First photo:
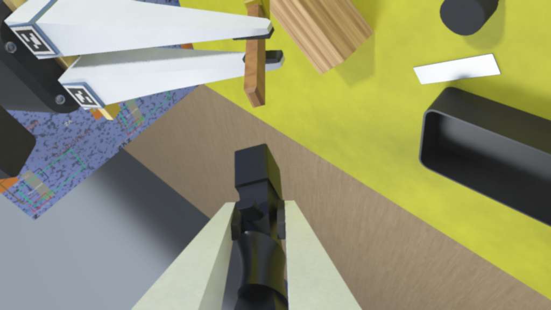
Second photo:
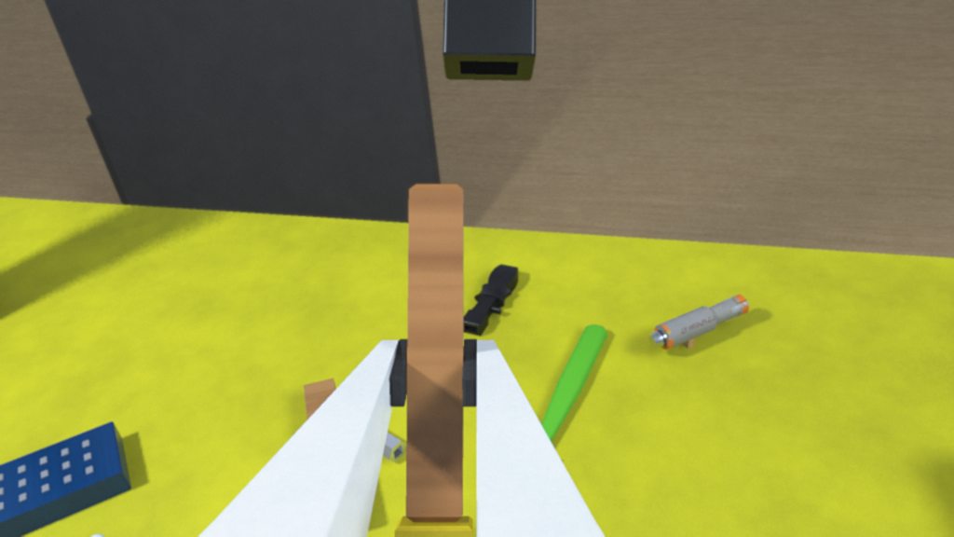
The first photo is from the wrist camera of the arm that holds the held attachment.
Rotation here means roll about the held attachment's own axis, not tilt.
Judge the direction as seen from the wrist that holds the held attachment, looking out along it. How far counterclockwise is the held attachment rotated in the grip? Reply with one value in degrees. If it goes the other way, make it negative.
16
